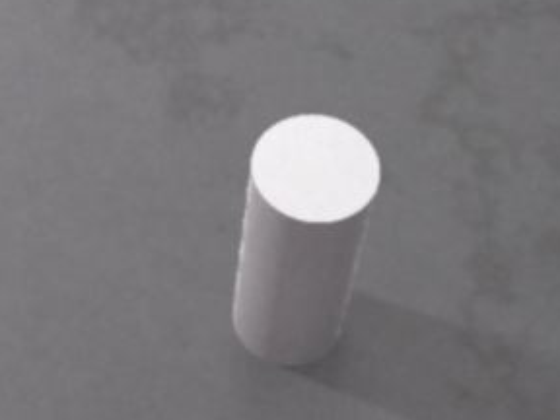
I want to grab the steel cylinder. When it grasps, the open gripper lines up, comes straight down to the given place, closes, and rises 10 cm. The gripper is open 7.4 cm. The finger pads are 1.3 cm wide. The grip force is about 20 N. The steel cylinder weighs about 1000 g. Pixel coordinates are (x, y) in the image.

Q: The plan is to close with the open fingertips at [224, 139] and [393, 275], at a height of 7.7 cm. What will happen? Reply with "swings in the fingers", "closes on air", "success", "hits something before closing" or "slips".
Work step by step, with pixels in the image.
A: Way in: clear.
The fingers overlap it by 2.3 cm from their tips.
Width at the pads: 4.0 cm
Once gripped, the pads press on it head-on.
Weight: about 1000 g
Center of mass: [300, 247], 0.1 cm horizontally from the middle of where it's gripped
The pads can hold that.
Answer: success
